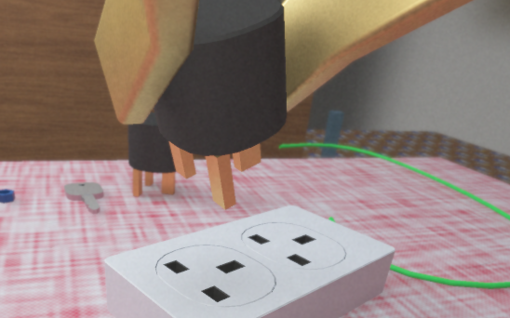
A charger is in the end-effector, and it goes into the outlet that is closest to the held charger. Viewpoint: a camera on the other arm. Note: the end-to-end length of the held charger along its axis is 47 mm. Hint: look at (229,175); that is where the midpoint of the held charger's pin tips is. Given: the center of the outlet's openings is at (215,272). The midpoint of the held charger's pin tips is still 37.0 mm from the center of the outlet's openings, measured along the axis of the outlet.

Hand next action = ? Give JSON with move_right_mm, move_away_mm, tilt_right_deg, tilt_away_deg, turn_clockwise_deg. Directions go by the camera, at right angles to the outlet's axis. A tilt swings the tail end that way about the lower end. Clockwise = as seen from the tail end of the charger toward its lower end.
{"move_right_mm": -1.7, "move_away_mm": 1.8, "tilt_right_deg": 11, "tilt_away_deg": 17, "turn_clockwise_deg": -7}
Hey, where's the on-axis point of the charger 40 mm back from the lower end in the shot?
(210,43)
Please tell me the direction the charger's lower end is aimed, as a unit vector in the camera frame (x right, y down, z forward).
[0.13, 0.70, 0.71]
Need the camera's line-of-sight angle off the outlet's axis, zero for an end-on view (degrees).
60°
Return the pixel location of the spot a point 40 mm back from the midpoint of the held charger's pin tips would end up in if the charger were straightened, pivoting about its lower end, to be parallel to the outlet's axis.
(242,34)
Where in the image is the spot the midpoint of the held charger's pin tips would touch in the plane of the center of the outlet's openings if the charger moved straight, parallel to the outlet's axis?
(219,275)
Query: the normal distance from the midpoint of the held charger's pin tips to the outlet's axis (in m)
0.0024 m
